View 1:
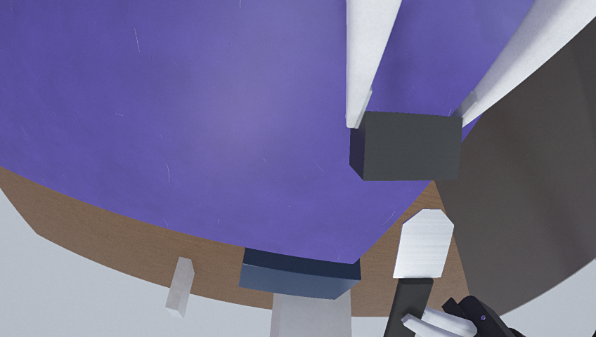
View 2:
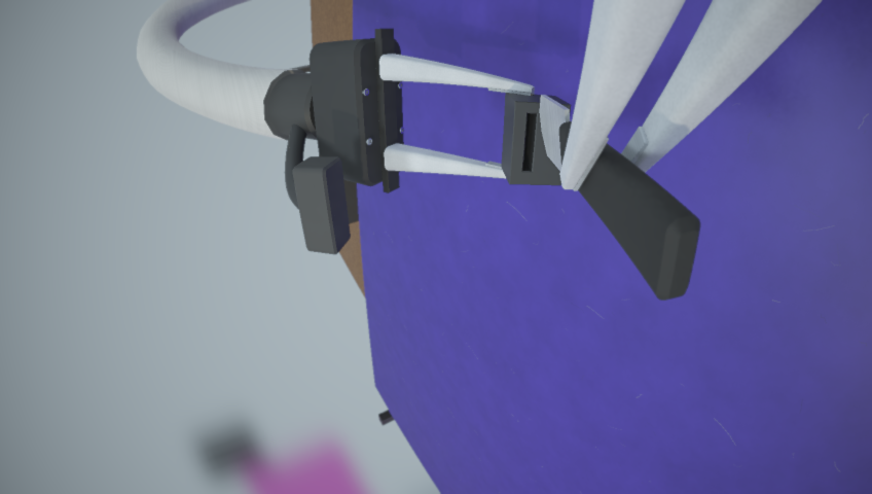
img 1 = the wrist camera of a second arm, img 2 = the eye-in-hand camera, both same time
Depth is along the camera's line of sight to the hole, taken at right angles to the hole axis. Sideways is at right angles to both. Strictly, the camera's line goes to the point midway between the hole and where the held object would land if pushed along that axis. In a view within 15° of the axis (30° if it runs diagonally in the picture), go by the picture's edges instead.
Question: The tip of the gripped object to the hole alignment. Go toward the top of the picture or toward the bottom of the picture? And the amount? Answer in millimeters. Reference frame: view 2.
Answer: 15.3 mm down
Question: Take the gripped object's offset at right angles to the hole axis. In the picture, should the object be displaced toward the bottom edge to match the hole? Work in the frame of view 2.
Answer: Yes
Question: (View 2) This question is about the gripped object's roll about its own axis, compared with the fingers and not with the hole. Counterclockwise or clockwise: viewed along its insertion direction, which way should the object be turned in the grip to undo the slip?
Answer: It should be turned clockwise in the grip.
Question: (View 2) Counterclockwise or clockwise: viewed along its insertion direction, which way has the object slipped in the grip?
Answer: It has slipped counterclockwise in the grip.
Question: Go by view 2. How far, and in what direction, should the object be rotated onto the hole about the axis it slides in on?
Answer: 11 degrees clockwise
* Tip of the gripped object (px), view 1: (431, 209)
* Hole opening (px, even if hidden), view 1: (407, 175)
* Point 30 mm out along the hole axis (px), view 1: (399, 236)
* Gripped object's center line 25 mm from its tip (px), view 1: (422, 254)
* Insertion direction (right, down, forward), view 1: [0.00, -0.97, -0.23]
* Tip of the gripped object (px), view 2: (541, 121)
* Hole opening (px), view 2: (529, 143)
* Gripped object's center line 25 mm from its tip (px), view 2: (557, 136)
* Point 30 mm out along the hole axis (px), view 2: (545, 162)
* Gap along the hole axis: 16.7 mm
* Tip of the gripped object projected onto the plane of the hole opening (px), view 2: (532, 113)
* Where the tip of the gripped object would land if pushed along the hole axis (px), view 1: (436, 175)
